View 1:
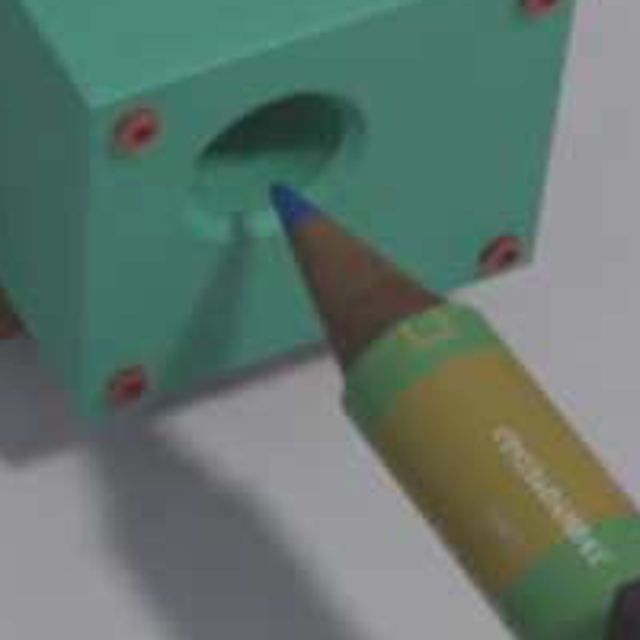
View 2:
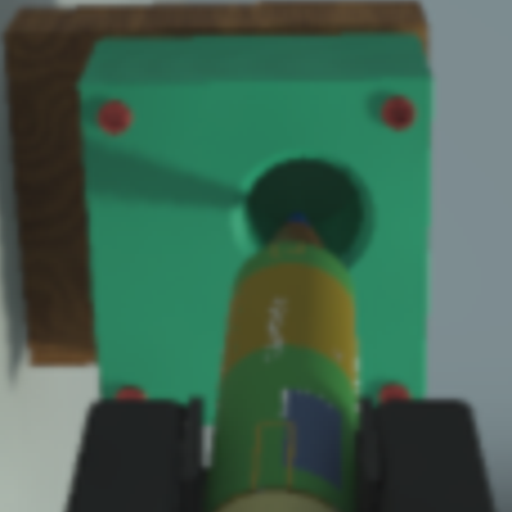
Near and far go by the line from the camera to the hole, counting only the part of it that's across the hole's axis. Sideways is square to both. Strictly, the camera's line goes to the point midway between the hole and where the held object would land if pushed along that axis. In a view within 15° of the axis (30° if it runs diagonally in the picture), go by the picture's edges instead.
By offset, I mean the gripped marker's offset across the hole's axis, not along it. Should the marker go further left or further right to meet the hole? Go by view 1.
right
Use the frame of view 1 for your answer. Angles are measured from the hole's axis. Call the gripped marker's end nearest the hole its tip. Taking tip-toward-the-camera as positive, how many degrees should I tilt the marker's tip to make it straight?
-3.6 degrees
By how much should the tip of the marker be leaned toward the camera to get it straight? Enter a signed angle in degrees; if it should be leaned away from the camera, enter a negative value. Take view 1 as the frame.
-3.6°
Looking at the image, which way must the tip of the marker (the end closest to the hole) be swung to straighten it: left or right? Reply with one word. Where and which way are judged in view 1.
right
